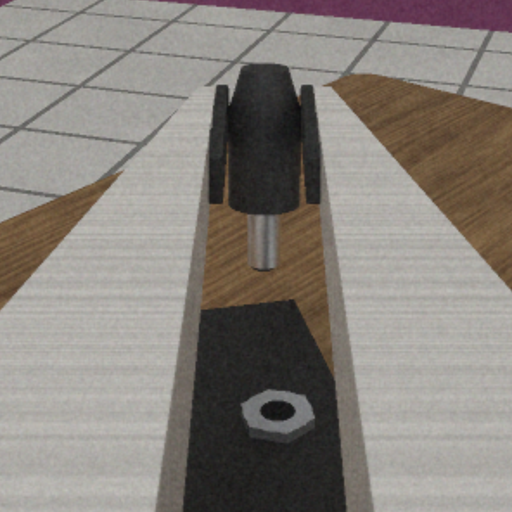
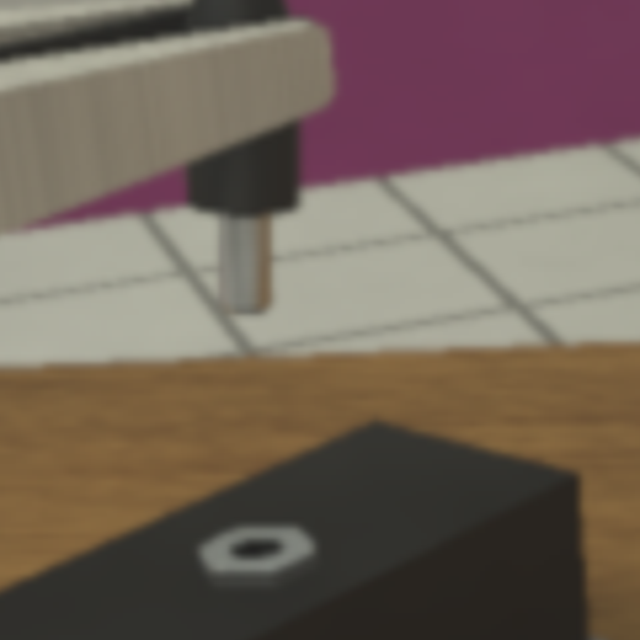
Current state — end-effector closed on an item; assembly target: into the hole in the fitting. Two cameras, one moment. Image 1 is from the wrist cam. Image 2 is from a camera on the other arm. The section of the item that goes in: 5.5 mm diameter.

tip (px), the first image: [263, 267]
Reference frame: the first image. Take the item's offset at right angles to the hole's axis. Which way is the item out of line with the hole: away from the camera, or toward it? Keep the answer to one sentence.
It is out of line away from the camera.
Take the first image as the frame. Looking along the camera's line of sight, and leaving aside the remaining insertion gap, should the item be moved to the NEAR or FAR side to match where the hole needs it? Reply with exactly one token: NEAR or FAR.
NEAR
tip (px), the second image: [246, 310]
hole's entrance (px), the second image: [256, 549]
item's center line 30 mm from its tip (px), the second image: [239, 10]
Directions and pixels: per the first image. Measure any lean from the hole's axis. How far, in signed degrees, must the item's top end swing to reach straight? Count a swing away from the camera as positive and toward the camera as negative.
-6°
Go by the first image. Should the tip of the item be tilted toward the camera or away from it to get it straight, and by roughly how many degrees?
Away from the camera, 6°
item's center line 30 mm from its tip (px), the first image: [264, 89]
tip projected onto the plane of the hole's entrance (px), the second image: [274, 533]
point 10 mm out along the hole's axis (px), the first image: [277, 358]
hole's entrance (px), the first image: [277, 410]
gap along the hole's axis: 24.8 mm
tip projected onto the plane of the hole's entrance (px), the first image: [263, 397]
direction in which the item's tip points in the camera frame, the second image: [-0.04, 0.89, 0.46]
